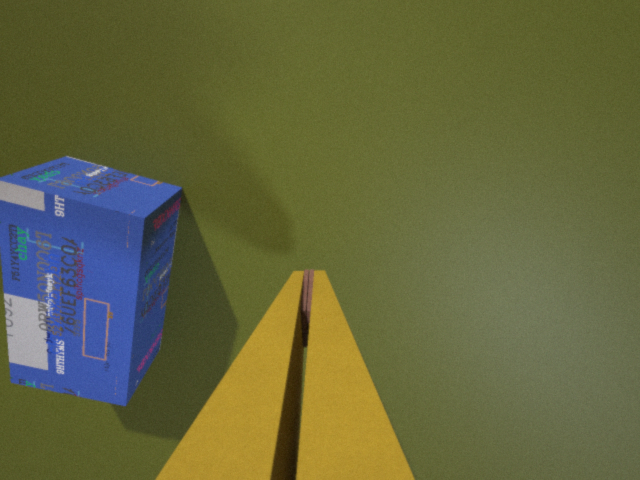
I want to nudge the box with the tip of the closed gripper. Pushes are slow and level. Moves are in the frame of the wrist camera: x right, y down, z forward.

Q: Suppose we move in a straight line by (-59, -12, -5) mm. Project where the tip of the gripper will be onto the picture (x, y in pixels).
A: (121, 251)

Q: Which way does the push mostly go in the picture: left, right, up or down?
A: left

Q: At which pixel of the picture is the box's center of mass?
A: (97, 284)

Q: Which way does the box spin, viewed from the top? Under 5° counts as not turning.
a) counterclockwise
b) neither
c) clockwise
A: a
